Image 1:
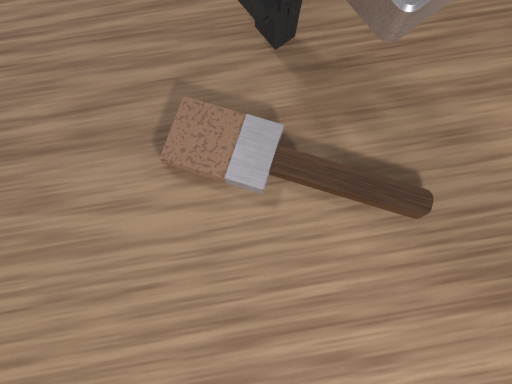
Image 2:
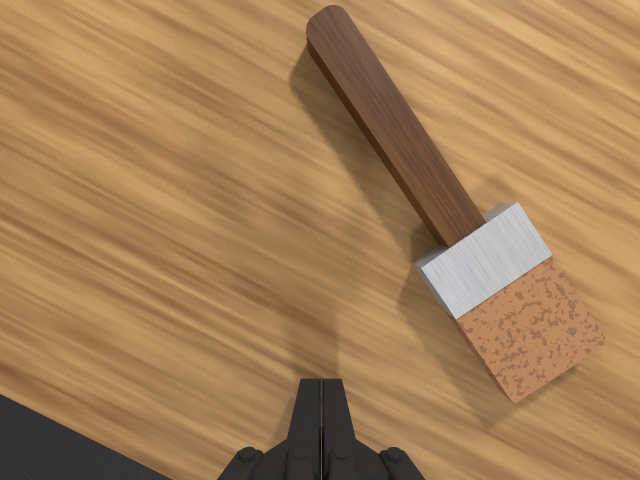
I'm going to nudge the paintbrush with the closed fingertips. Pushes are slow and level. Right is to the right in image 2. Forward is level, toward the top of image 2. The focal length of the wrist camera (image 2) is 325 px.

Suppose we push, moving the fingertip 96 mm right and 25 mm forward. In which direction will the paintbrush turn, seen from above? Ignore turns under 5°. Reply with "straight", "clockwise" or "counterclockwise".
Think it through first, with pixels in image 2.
The push goes from (321, 405) to (543, 350).
In image 2, it goes mostly right.
The center of mass is at (462, 235).
The push's line passes below the center of mass.
Pushing right, below the center of mass, turns it counterclockwise.
Answer: counterclockwise
